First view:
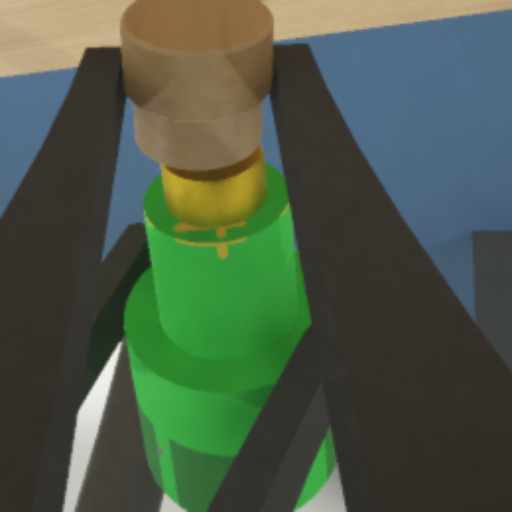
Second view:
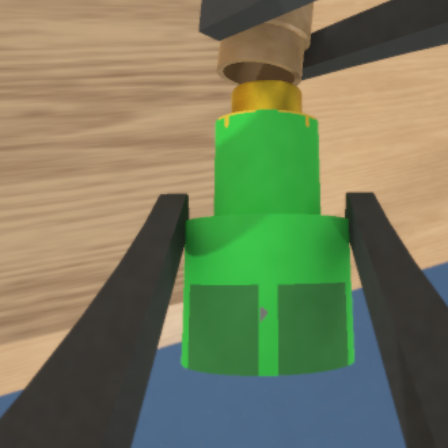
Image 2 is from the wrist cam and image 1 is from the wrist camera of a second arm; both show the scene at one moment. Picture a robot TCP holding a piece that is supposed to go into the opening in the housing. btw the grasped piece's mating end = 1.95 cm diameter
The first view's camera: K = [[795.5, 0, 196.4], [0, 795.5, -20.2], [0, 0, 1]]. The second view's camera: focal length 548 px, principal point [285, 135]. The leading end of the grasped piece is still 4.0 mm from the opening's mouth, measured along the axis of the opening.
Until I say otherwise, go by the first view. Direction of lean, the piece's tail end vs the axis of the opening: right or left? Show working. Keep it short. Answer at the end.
Tip at [211, 152]
50 mm back along its center line: [234, 357]
If it were straight, that would be at [212, 345]
The difference has a component of 21.0 px right
At about 4.75 px/mm, that's 21.0 / 4.75 = 4.4 mm
Its tail end leans asin(4.4 / 50) = 5° that way, so its tip points left
Final answer: right

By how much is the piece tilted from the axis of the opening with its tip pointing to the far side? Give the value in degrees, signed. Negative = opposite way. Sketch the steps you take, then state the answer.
Tip at [211, 152]
50 mm back along its center line: [234, 357]
If it were straight, that would be at [212, 345]
The difference has a component of 13.3 px to the near side
At about 3.98 px/mm, that's 13.3 / 3.98 = 3.3 mm
Its tail end leans asin(3.3 / 50) = 4° that way, so its tip points to the far side
Final answer: 4

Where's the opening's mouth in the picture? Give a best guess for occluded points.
[198, 130]

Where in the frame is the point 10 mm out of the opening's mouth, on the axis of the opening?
[199, 173]

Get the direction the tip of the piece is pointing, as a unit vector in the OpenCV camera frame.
[-0.10, -0.93, -0.35]

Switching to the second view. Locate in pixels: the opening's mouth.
[258, 76]

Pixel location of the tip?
[266, 91]

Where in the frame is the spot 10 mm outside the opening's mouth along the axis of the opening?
[255, 110]

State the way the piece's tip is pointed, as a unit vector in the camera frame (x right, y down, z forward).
[-0.01, -0.97, 0.24]

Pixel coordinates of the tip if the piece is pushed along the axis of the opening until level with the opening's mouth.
[268, 77]

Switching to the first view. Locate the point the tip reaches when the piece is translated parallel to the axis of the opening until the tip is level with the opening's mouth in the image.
[211, 134]

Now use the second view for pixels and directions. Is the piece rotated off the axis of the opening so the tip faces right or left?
left

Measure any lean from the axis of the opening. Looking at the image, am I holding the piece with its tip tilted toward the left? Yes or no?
Yes
